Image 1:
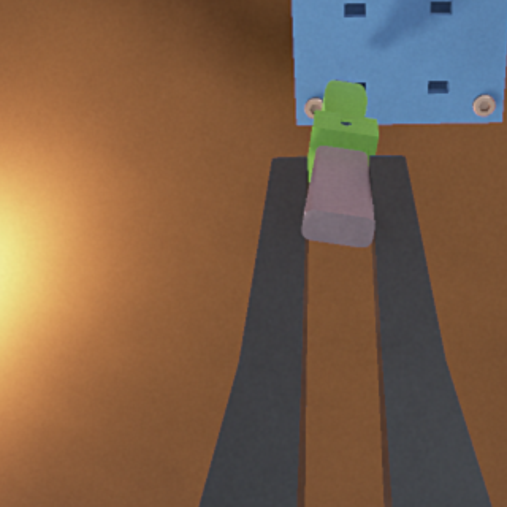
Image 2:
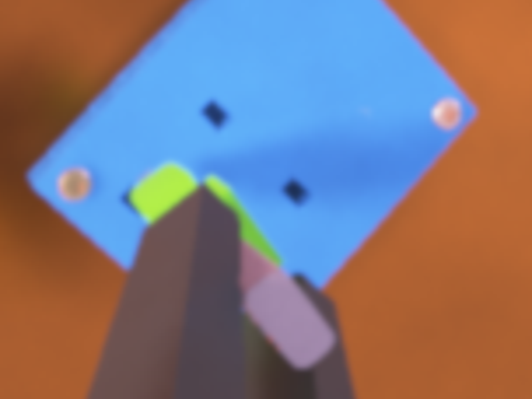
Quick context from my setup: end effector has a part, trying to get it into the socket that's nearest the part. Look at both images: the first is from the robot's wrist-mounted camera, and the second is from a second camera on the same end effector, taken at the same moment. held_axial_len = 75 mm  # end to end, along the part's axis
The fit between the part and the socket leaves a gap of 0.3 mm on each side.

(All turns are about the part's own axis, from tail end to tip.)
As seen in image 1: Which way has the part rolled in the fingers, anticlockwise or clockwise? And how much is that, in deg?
10° clockwise
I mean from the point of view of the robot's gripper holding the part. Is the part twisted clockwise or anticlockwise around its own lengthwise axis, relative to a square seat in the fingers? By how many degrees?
10° clockwise
